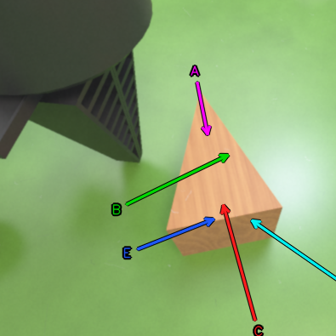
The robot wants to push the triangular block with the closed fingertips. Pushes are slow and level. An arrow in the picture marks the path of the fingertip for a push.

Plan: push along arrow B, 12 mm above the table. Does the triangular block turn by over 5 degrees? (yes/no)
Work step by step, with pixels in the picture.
The push goes from [127, 204] to [227, 155].
In the picture, it goes mostly right.
The center of mass is at [218, 189]. Projected to the push's height, it's at [219, 196].
The push's line passes above the center of mass.
Pushing right, above the center of mass, turns it clockwise.
Answer: yes
